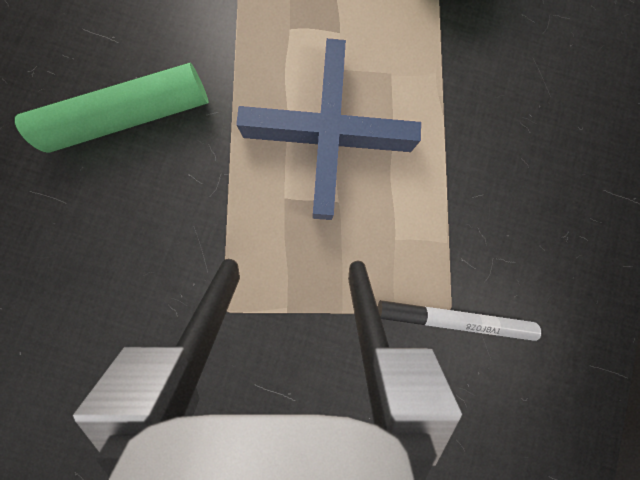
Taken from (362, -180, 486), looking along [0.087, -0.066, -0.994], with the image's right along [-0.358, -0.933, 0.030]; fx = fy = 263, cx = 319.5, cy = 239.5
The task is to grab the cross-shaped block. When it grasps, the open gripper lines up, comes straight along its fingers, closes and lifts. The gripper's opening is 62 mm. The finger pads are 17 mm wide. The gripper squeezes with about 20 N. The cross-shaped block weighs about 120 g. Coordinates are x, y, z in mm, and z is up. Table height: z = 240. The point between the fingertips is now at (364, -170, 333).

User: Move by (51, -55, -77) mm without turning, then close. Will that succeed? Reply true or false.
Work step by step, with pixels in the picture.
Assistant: Open fingertips: (303, 192) and (372, 194)
Their height above the table: 16 mm
Way in: clear.
The fingers overlap it by 15 mm from their tips.
Width at the pads: 18 mm
Once gripped, the pads press on it head-on.
Weight: about 120 g
Center of mass: (329, 130)
The pads can hold that.
Answer: true

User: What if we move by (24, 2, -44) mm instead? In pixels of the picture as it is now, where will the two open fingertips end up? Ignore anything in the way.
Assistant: (242, 240) and (325, 241)

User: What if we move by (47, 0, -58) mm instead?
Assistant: (240, 214) and (317, 216)
